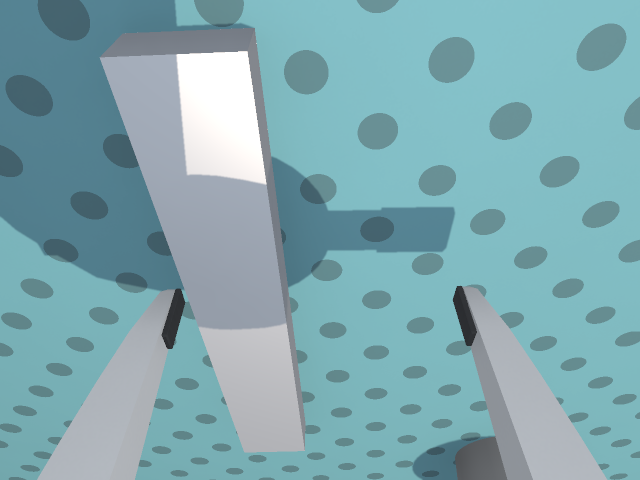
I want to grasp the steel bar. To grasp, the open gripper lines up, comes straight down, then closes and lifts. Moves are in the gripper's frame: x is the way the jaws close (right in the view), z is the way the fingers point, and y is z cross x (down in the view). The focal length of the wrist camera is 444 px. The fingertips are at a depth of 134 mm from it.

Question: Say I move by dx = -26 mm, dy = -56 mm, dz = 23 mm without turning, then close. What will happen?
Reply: It swings in the fingers, since they grip too far from its center of mass.
